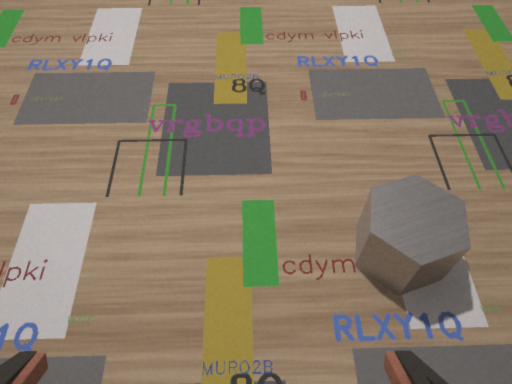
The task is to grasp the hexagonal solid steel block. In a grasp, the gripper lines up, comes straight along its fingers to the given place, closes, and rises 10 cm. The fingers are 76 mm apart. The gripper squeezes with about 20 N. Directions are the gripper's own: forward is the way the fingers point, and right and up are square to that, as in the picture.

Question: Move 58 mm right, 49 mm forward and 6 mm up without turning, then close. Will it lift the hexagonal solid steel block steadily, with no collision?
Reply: No.

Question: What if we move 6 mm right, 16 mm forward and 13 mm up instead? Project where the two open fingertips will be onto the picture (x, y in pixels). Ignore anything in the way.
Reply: [96, 273] and [393, 273]

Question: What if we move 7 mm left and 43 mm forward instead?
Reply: [88, 275] and [322, 275]

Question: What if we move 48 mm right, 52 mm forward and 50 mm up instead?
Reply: [259, 116] and [497, 117]

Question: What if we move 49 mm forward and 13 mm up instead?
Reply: [113, 230] and [342, 230]

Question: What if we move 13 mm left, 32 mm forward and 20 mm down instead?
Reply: [62, 349] and [305, 349]

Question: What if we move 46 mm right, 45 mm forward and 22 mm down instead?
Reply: [252, 329] and [471, 329]
